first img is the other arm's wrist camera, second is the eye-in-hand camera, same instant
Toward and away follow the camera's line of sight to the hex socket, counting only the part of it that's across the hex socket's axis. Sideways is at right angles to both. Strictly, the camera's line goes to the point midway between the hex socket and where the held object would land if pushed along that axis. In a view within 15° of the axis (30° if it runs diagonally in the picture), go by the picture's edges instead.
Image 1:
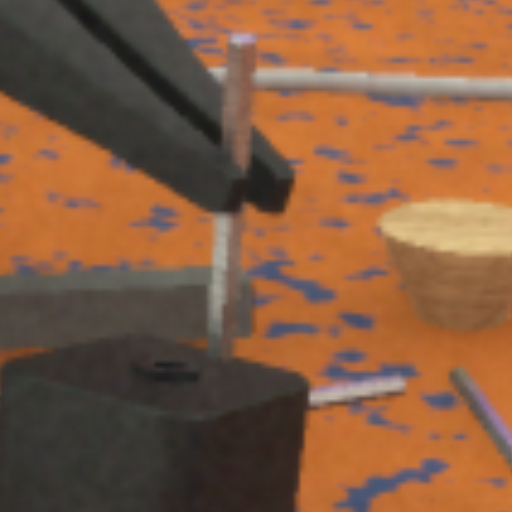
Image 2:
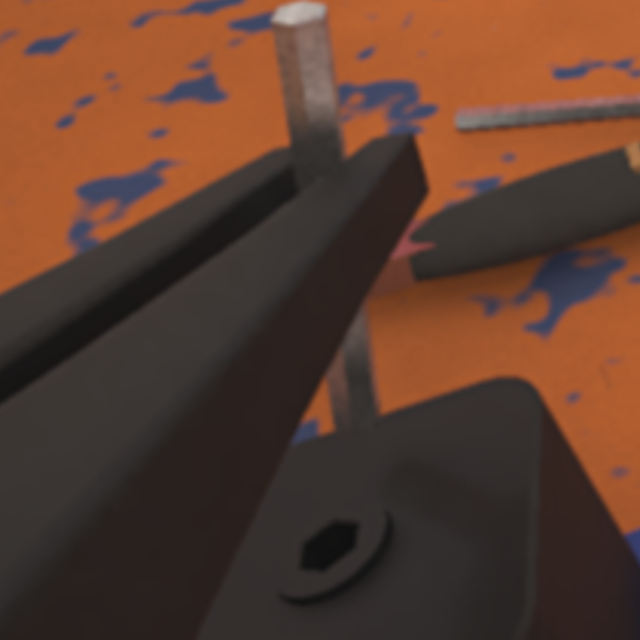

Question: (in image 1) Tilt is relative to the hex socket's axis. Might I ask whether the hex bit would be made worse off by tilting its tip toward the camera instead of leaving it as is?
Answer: No

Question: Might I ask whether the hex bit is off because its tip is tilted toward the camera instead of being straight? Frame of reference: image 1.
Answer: No

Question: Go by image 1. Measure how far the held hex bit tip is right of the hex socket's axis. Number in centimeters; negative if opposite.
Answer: 0.57

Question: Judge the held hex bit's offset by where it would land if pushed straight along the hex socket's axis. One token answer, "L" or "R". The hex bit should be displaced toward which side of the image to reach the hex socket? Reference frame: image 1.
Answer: L

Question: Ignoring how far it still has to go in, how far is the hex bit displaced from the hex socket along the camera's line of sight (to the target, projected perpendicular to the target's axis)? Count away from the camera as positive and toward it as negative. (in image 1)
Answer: -6.2 mm

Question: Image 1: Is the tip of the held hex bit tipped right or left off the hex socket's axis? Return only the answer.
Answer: Right

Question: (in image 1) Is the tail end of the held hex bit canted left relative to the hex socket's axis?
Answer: Yes
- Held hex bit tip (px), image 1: x=220, y=354
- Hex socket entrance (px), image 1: x=167, y=364
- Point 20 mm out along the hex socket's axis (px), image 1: x=184, y=189
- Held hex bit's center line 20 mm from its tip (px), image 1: x=231, y=190
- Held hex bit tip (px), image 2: x=358, y=421
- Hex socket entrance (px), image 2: x=328, y=545
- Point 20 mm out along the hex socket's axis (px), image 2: x=193, y=382
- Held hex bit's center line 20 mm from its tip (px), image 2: x=328, y=212
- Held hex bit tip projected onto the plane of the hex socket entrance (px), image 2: x=375, y=444
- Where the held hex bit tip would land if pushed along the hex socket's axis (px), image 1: x=217, y=382

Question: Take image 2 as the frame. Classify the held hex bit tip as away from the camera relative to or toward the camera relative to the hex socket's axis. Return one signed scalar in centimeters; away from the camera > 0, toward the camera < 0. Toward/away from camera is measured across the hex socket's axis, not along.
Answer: 0.59

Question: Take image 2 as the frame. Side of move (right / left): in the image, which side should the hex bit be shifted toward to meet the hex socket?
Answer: Left

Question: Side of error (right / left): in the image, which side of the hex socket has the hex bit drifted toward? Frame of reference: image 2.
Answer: Right
